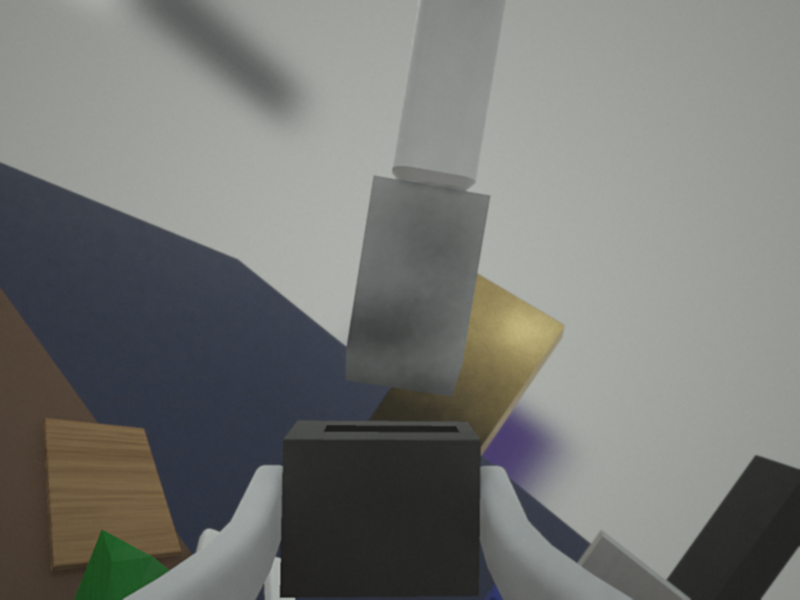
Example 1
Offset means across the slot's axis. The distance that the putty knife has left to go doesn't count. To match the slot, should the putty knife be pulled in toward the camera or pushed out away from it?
Pulled in
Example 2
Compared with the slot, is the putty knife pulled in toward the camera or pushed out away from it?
Pushed out
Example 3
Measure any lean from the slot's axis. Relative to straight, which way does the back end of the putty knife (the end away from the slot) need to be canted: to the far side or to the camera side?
Far side
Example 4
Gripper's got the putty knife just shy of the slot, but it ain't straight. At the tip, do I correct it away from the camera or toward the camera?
Toward
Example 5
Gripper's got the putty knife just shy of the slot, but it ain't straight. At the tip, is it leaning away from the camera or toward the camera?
Away
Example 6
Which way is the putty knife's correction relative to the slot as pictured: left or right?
Left
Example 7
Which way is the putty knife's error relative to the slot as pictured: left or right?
Right
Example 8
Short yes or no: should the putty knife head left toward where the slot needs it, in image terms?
Yes
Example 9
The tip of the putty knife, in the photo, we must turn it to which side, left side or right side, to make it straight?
right
